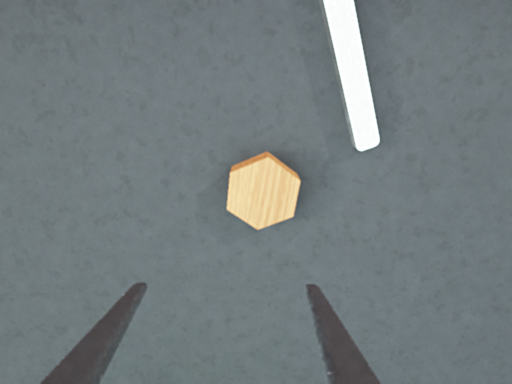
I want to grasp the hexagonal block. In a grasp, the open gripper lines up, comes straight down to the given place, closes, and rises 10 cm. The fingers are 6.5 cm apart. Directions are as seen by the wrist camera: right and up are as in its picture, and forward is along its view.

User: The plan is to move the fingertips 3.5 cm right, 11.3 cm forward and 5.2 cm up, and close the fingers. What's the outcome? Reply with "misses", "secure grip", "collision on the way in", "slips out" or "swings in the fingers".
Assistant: collision on the way in

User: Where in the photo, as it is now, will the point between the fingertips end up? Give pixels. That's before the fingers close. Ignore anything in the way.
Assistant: [283, 176]
